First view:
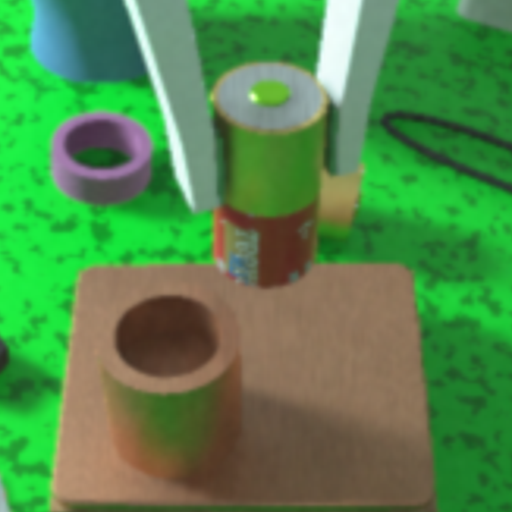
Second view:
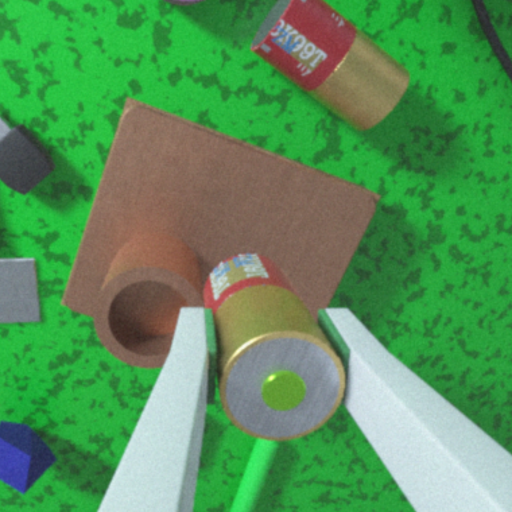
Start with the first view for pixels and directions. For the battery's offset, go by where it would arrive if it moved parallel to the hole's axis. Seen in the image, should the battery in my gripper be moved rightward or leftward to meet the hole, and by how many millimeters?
Leftward, 25 mm
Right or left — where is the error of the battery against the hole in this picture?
Right
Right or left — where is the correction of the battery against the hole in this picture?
Left
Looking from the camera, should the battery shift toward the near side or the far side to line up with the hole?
Near side
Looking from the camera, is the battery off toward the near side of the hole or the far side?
Far side
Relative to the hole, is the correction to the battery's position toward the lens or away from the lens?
Toward the lens
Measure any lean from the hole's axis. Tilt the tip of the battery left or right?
Right
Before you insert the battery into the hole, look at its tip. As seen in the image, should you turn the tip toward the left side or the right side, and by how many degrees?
The right side, 2 degrees
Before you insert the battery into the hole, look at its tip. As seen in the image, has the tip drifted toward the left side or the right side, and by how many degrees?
The left side, 2 degrees
